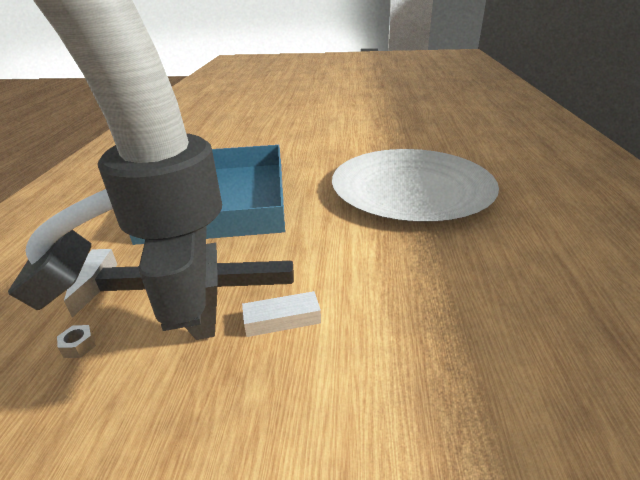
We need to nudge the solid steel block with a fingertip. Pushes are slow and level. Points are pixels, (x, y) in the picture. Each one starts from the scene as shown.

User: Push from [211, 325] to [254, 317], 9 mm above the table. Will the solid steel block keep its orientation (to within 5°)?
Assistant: Yes.

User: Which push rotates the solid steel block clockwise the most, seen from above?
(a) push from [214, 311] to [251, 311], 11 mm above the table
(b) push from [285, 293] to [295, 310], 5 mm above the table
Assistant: (b)

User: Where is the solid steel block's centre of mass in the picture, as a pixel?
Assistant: [281, 313]

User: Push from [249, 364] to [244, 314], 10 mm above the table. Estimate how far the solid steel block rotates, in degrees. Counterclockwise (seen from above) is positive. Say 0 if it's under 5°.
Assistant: -27

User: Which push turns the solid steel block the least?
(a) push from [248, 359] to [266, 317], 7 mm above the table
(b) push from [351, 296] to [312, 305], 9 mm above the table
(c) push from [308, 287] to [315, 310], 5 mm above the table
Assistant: (b)
